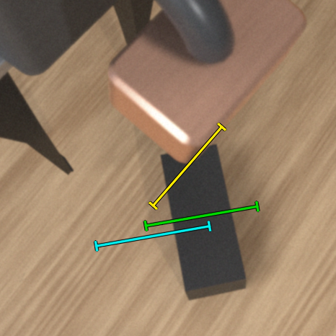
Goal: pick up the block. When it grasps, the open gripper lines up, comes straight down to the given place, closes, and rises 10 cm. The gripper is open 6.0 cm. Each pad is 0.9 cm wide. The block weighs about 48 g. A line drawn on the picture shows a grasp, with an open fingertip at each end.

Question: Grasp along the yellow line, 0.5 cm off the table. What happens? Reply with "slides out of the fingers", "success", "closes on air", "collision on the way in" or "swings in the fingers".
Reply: slides out of the fingers
